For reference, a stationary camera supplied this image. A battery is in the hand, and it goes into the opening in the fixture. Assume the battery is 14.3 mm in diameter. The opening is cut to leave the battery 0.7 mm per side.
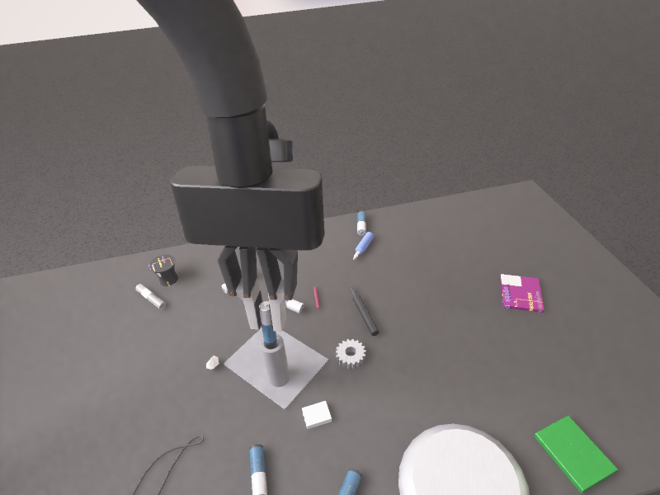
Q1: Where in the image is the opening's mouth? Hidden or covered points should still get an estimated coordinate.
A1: [271, 342]

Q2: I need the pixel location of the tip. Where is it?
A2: [270, 340]

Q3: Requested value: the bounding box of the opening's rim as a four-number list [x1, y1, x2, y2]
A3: [264, 337, 278, 348]

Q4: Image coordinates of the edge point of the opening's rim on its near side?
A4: [273, 348]

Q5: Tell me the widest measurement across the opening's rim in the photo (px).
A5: 14

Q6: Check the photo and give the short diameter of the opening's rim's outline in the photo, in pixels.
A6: 11

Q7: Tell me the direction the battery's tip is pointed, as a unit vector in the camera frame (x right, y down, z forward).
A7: [0.02, 0.83, 0.56]

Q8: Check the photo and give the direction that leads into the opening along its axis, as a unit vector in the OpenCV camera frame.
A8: [0.05, 0.75, 0.66]

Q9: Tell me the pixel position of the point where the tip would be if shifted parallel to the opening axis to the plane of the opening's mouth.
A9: [271, 344]

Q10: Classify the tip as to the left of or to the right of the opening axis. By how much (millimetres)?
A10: 1 mm left

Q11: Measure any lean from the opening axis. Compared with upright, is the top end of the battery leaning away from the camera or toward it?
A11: away

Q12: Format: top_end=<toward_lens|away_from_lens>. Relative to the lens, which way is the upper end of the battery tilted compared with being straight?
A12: top_end=away_from_lens

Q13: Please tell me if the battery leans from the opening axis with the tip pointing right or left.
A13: Left
